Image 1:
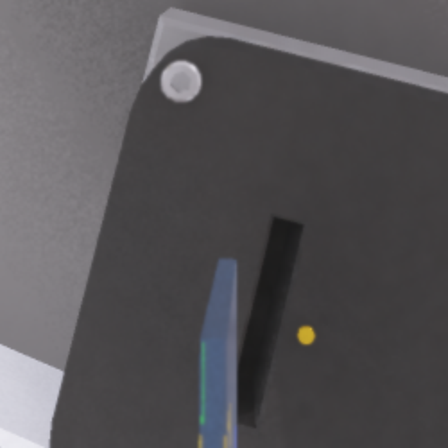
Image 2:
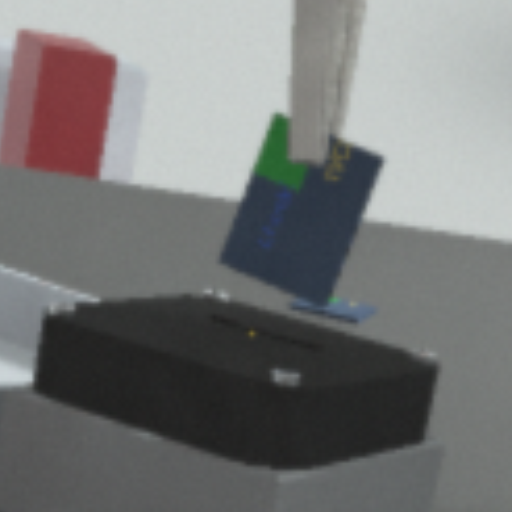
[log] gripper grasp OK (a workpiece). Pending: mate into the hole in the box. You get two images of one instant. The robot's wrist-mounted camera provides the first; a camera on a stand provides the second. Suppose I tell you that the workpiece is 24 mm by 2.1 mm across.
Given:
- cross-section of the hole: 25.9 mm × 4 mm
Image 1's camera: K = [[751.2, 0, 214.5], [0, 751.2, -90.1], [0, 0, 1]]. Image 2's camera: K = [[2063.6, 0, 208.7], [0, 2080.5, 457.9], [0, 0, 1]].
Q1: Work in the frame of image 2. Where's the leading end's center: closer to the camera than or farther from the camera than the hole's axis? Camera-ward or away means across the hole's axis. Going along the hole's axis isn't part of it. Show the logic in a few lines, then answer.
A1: Image 2: leading end at [271, 285], hole at [263, 332]
Image 1: leading end at [227, 371], hole at [265, 323]
Let g be the gap along the axis, d the offset away from image 2's camera, and s the offset to the right in image 2
s ≈ -0.1 mm
In image 2 it looks 9.4 mm out along the axis: 0.98 g + 0.18 d = 9.4
In image 1 it looks -4.9 mm across the axis (right is positive): -0.99 d - 0.17 s = -4.9
Solving: g = 8.7 mm, d = 5.0 mm
Answer: Farther
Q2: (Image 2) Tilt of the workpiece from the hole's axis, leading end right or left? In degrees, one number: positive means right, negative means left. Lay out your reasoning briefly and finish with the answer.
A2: Leading end at [271, 285]
30 mm back along its center line: [326, 144]
If it were straight, that would be at [299, 136]
The difference has a component of 27.8 px right
At about 5.07 px/mm, that's 27.8 / 5.07 = 5.5 mm
Its back end leans asin(5.5 / 30) = 11° that way, so its leading end points left
Answer: -11
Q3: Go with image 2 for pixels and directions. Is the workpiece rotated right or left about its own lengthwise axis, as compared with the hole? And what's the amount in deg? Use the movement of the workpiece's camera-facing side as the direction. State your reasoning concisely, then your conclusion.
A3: Across its leading end, its midline runs from [219, 262] to [325, 309]
Matched to the hole, that would run from [225, 262] to [319, 309]
So it's rolled about 14° right
Answer: Right, 14°
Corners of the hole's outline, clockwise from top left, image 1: [273, 217], [304, 225], [256, 431], [225, 422]
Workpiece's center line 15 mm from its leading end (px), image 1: [222, 425]
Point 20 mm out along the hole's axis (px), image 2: [282, 233]
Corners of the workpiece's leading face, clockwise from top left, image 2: [217, 262], [220, 262], [326, 308], [324, 309]
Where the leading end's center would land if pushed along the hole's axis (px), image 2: [264, 327]
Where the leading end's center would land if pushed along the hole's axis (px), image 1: [227, 334]
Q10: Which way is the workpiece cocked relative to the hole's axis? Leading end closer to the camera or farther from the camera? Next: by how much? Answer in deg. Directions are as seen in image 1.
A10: Farther, 10°
